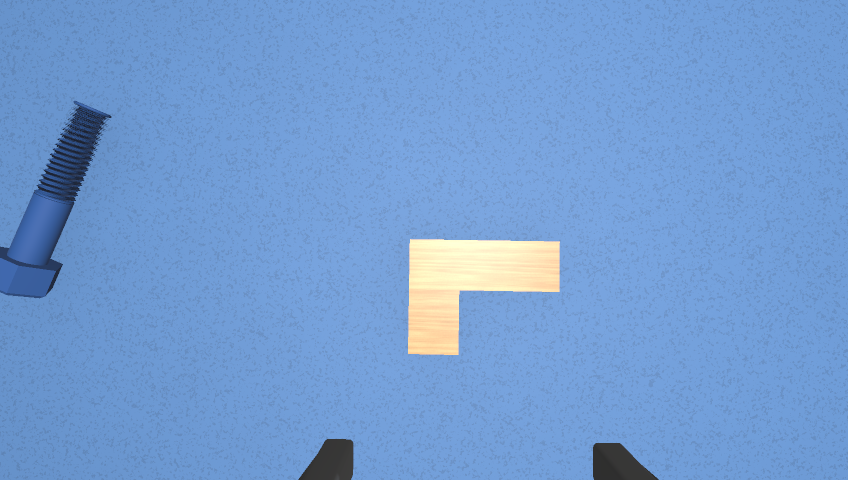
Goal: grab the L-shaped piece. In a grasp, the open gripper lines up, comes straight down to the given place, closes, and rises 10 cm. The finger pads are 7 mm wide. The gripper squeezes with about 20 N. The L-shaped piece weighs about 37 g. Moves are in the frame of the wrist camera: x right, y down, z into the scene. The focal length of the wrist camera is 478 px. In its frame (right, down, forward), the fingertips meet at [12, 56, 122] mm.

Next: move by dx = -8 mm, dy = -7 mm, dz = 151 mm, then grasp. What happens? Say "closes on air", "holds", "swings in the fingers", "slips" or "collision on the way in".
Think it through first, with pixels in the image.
Open fingertips: [378, 324] and [485, 325]
Their height above the table: 12 mm
Way in: clear.
The fingers overlap it by 6 mm from their tips.
Width at the pads: 27 mm
Once gripped, the pads press on it head-on.
Weight: about 37 g
Center of mass: [467, 281], 32 mm horizontally from the middle of where it's gripped
The pads can hold that.
Answer: holds
